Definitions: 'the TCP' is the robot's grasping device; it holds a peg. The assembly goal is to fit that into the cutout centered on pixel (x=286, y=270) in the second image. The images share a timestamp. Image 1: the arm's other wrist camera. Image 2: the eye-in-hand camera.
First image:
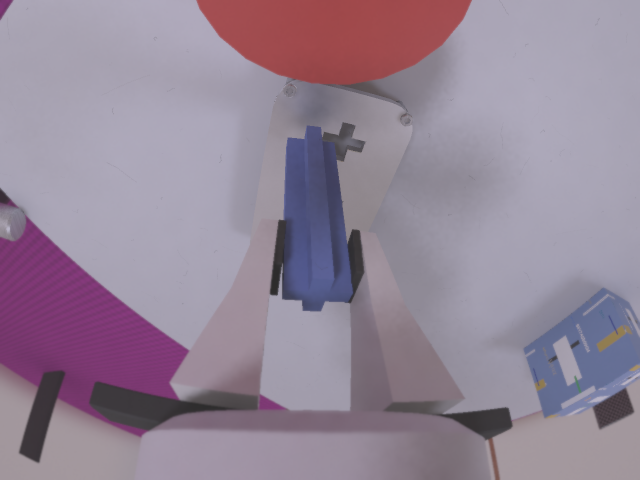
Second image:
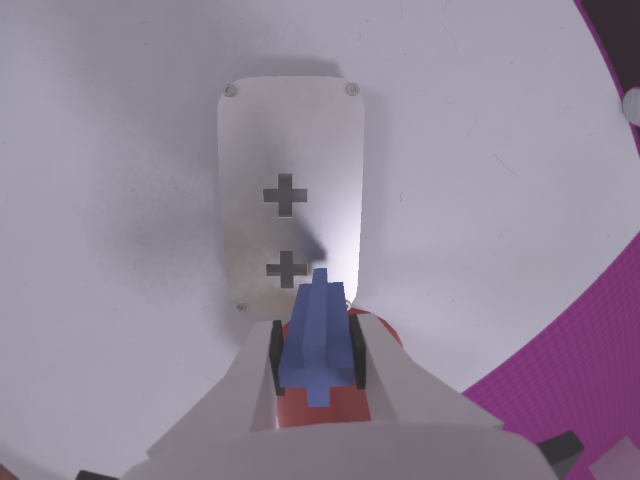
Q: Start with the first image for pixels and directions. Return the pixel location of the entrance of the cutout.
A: [343, 142]
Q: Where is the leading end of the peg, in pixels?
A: [310, 145]
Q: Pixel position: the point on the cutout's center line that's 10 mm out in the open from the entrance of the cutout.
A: [344, 153]
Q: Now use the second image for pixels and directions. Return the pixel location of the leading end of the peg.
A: [321, 288]
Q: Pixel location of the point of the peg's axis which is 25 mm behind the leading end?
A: [320, 311]
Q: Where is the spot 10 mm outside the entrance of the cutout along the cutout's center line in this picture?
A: [285, 279]
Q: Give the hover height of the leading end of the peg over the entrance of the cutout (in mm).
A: 14.4
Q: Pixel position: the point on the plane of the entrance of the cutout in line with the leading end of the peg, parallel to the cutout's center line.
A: [319, 275]
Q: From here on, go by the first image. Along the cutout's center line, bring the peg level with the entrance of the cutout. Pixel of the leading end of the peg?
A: [310, 130]
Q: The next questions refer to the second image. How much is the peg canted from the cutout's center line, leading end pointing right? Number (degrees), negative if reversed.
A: +4
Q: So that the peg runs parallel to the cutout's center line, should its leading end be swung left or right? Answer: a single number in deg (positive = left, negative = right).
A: +4
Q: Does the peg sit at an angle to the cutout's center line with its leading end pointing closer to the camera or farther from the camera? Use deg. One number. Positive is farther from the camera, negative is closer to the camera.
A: +8
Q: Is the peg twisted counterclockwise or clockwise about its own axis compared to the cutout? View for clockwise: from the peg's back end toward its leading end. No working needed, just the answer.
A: Counterclockwise
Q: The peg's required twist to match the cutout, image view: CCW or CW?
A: CW
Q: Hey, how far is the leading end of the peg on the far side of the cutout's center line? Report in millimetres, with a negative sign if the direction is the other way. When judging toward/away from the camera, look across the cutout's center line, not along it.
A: +2.8
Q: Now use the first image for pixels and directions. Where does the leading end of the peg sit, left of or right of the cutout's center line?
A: Left
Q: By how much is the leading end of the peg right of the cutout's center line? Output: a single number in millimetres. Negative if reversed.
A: -14.2
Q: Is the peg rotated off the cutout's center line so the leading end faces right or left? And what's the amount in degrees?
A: 2 degrees left
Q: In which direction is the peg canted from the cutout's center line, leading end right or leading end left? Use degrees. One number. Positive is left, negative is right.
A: +2
